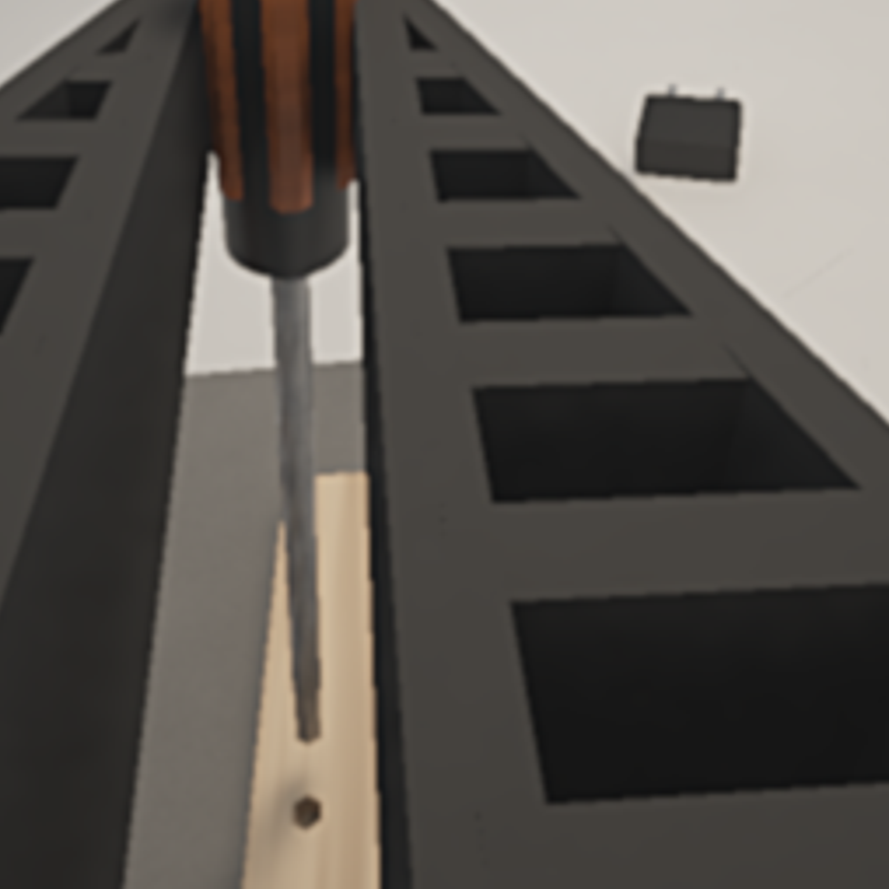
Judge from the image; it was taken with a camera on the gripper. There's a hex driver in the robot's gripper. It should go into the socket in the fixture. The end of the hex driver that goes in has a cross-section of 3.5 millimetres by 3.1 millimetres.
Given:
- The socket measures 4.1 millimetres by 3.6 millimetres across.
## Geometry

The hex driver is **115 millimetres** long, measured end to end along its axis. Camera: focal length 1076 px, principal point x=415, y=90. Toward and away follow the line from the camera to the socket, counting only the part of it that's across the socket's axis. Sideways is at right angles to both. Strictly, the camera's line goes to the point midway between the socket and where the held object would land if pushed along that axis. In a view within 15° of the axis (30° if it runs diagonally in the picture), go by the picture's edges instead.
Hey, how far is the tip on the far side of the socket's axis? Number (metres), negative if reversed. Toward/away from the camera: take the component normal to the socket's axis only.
0.0048
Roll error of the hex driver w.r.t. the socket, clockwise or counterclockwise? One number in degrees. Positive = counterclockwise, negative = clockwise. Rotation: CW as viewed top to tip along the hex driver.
3
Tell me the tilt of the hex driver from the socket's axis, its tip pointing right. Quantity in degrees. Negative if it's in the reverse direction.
-8
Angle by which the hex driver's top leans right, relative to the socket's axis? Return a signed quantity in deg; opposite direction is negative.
8
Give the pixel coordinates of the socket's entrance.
x=307, y=812
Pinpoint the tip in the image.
x=308, y=731
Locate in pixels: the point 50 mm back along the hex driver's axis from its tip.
x=297, y=457
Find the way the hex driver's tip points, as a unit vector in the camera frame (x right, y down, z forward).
[-0.03, 0.85, 0.52]
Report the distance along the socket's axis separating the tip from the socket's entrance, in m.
0.0076 m
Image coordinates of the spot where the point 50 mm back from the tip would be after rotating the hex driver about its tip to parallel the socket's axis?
x=226, y=468
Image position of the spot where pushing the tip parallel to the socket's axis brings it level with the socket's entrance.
x=318, y=762
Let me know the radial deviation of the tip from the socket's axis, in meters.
0.0057 m
